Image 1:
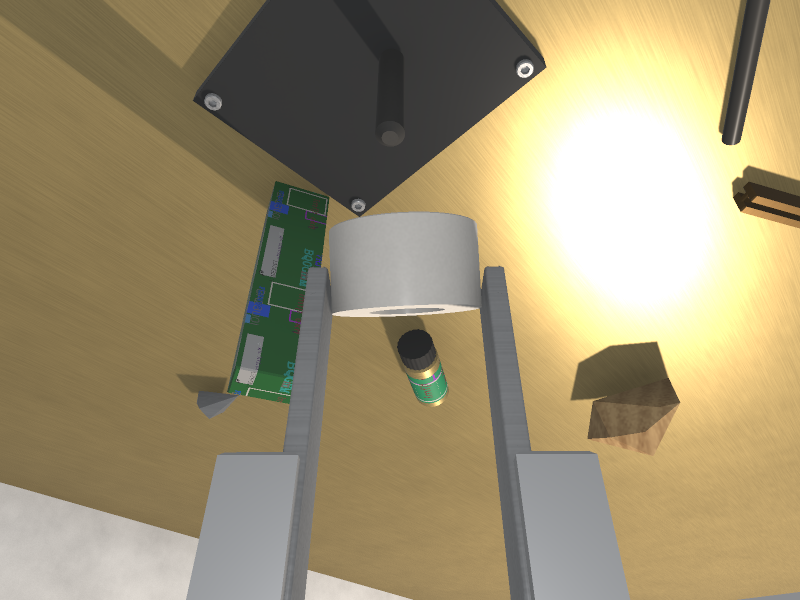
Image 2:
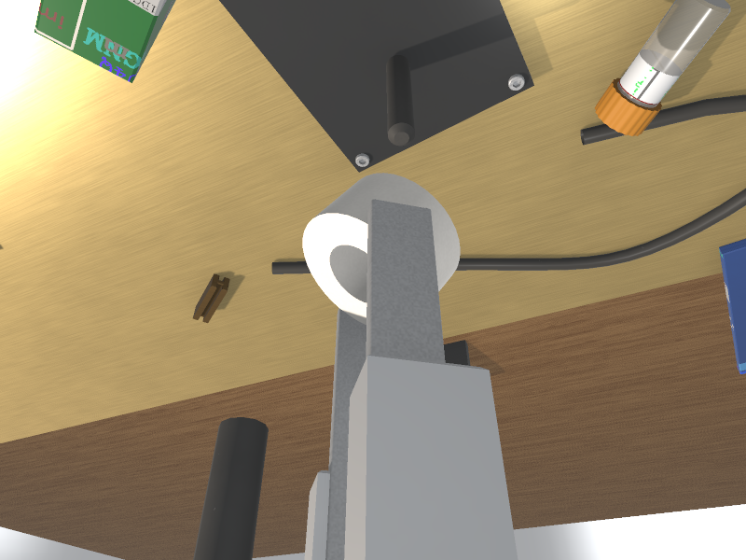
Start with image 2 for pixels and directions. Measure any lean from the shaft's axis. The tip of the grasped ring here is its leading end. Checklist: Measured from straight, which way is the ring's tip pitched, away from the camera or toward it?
The tip is pitched 9° away from the camera.

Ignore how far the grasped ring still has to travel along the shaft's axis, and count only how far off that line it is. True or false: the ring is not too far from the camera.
False

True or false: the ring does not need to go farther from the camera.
True

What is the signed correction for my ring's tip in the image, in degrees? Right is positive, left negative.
-33°

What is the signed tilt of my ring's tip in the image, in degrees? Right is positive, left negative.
33°

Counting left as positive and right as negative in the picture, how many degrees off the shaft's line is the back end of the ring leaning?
33°

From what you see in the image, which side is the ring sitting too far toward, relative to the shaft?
The left

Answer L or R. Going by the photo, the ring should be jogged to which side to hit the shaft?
R

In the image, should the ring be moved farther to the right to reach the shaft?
Yes
